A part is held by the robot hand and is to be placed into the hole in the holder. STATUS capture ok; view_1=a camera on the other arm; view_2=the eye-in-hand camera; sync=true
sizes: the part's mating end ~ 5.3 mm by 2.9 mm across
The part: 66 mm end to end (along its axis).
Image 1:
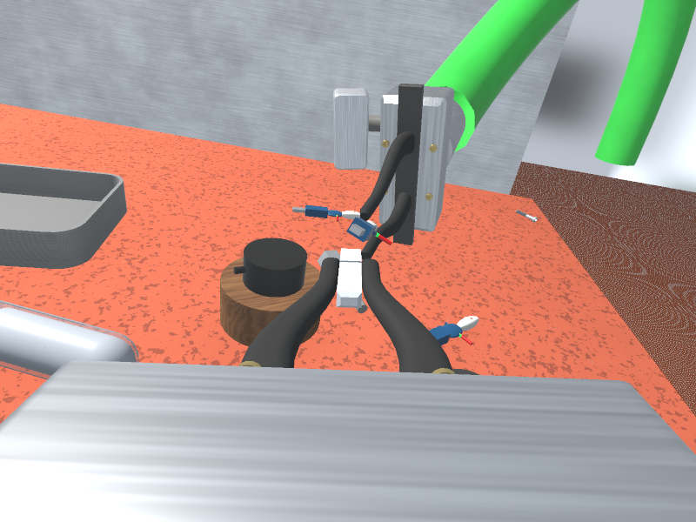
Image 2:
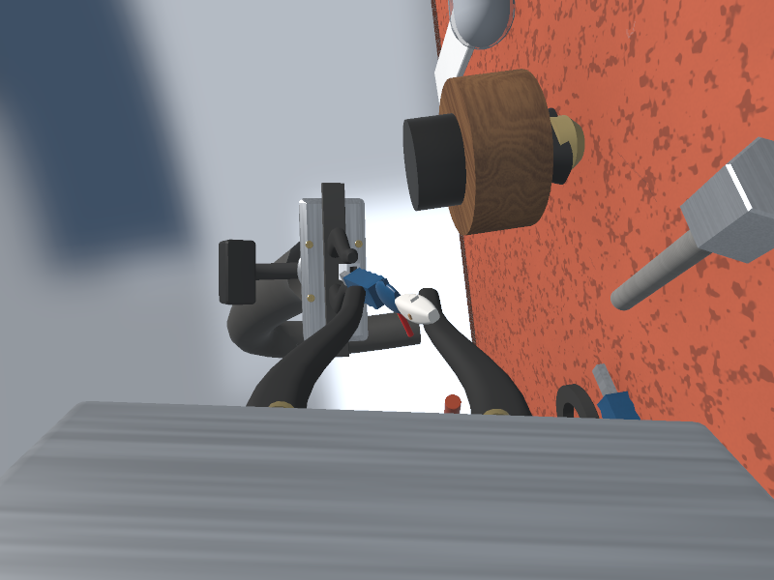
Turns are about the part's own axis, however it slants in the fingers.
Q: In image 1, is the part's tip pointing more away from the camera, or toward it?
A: toward

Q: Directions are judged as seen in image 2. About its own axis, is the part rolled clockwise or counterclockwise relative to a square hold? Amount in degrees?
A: 29° counterclockwise

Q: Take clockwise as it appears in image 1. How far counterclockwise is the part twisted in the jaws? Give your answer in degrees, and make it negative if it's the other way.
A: -29

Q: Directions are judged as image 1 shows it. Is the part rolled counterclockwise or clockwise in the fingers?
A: clockwise

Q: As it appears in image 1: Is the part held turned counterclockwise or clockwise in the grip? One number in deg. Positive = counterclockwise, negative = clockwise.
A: -29
